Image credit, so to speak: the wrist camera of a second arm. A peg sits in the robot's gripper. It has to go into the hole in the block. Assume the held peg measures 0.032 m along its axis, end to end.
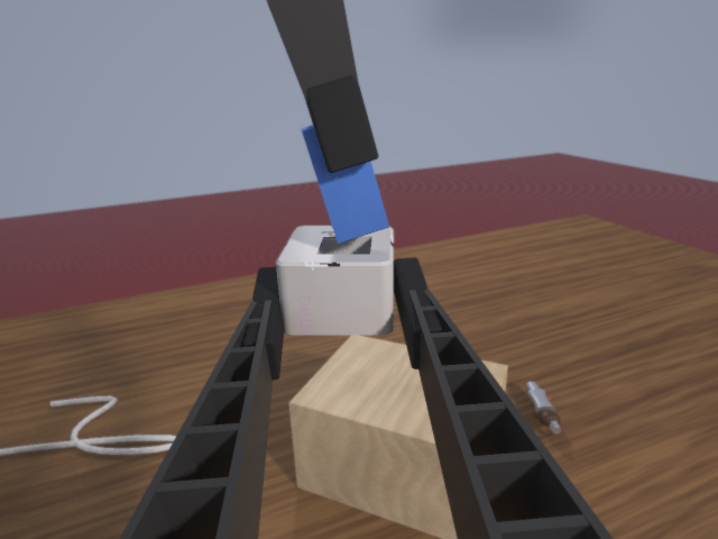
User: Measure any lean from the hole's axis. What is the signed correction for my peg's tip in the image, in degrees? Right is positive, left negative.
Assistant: -15°
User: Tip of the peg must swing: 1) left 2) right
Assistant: 1
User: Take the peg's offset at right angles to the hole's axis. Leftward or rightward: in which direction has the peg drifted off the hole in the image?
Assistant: Rightward
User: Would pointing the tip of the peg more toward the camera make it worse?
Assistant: Yes
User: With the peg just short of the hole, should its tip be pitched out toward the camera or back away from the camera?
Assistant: Back away from the camera
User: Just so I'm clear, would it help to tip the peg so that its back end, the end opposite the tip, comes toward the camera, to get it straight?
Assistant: Yes
